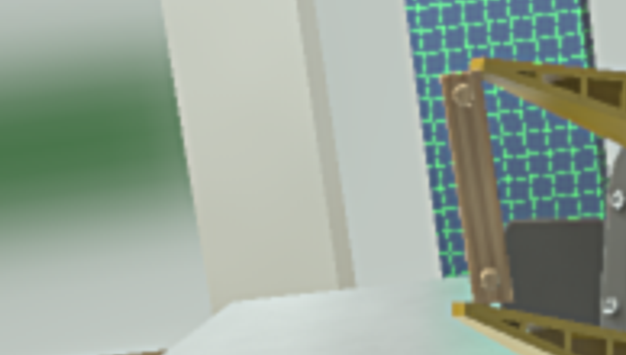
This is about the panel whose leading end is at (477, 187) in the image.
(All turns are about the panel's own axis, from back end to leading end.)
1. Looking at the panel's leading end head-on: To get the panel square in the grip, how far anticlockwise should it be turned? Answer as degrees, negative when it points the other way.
-13

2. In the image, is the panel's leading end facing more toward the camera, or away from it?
toward
